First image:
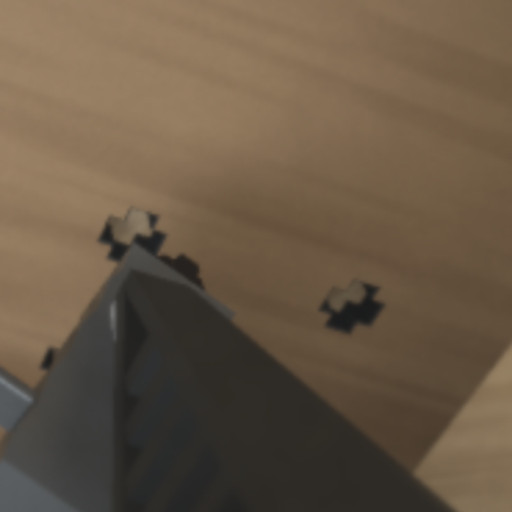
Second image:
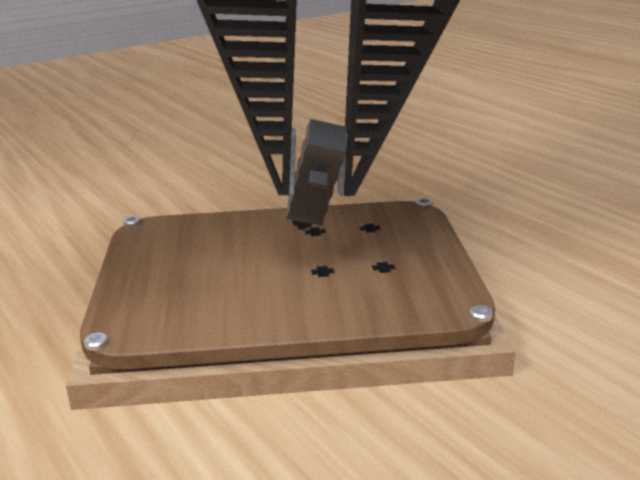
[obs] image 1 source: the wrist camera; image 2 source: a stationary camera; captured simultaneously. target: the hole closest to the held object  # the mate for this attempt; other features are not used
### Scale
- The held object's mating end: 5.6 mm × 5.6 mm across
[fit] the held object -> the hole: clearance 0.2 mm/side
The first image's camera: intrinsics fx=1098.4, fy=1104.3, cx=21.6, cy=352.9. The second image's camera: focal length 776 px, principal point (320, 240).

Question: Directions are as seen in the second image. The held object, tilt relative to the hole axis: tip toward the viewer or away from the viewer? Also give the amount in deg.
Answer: Away, 22 degrees
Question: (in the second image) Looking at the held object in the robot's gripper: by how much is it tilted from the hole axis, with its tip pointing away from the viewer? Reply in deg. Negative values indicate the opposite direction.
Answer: 22
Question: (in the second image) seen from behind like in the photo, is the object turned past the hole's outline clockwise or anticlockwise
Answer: clockwise
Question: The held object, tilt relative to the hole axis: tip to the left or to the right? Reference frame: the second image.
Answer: Left
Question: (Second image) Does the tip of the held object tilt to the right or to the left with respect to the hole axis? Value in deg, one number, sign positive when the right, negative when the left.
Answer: -13
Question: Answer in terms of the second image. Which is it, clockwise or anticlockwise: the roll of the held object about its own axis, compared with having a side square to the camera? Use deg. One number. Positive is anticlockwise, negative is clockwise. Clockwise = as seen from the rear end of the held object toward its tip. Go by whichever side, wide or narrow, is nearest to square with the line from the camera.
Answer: 7
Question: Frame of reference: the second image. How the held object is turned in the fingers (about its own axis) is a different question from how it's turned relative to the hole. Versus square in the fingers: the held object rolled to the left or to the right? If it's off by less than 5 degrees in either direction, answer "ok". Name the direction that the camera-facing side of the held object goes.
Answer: Left
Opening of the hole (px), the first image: (132, 237)
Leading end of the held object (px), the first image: (179, 272)
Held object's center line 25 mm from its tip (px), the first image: (75, 457)
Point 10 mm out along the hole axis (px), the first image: (142, 291)
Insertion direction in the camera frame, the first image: [-0.01, -0.59, 0.81]
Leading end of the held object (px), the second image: (301, 224)
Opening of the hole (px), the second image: (322, 271)
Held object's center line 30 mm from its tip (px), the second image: (325, 143)
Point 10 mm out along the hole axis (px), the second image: (321, 239)
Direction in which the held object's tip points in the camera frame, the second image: [-0.22, 0.66, 0.72]
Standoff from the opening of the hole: 1.5 cm
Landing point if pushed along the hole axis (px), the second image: (303, 271)
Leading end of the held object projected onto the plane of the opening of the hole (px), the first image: (160, 194)
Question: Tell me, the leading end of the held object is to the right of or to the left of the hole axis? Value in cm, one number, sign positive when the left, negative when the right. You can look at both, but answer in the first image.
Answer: -0.4
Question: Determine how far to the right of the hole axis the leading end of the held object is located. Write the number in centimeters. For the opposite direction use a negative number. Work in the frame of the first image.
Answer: 0.4
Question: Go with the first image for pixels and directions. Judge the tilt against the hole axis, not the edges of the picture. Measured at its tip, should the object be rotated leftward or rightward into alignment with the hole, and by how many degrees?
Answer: Leftward, 25°
